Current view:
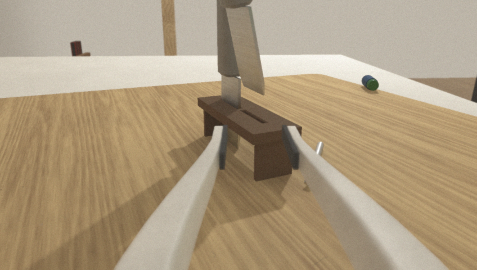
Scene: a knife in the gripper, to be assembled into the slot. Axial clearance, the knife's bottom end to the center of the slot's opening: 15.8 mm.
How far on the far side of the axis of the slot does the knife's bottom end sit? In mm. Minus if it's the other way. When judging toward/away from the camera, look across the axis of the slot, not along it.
0.0

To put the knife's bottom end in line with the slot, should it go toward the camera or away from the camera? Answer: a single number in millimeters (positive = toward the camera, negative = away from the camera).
0.0

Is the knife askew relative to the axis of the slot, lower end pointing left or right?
right

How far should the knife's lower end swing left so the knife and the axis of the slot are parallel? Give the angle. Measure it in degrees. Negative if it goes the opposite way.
11

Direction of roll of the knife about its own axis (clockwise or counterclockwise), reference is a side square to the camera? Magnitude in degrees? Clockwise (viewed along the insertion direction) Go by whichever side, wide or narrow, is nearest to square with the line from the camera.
counterclockwise, 25°

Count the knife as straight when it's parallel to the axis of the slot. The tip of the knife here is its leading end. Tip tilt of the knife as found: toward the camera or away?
As found, the tip is tilted 8° away from the camera.

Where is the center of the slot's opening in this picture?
[253, 116]

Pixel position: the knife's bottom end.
[253, 90]

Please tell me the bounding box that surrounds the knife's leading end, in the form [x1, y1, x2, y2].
[243, 85, 264, 95]

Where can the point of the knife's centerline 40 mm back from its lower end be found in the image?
[240, 21]

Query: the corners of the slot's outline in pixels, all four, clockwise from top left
[240, 110], [244, 110], [267, 122], [262, 123]

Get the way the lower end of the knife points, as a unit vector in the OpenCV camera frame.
[0.20, 0.87, 0.44]

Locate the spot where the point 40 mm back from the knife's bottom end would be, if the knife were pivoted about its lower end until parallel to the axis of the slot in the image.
[255, 19]

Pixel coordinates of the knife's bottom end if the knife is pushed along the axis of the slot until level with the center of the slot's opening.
[253, 116]
